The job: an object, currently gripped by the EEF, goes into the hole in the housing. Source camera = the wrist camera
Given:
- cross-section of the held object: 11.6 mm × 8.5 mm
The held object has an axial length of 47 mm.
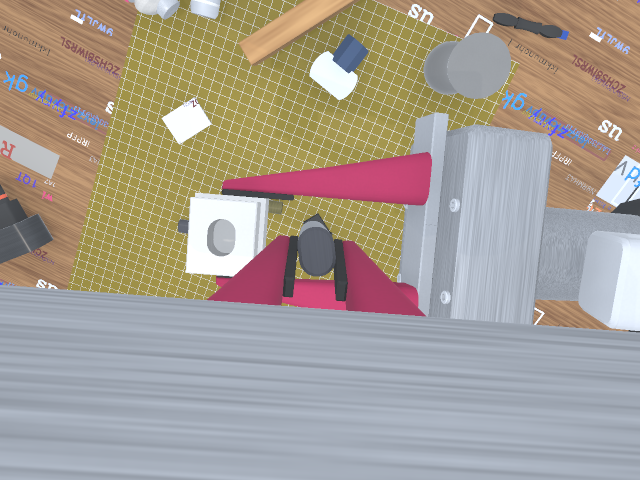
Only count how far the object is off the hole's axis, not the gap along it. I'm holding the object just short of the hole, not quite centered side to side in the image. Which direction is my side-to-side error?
Rightward.

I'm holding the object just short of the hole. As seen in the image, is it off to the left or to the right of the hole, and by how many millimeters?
To the right, 30.0 mm

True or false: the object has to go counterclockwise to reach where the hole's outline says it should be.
False.

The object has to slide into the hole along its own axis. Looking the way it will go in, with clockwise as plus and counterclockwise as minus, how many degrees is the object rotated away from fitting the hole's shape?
-11.4°

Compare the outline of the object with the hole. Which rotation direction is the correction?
Clockwise

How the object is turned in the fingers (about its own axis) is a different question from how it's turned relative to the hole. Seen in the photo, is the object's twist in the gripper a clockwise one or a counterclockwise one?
It's a counterclockwise twist.

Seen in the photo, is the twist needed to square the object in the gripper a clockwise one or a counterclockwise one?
It's a clockwise twist.
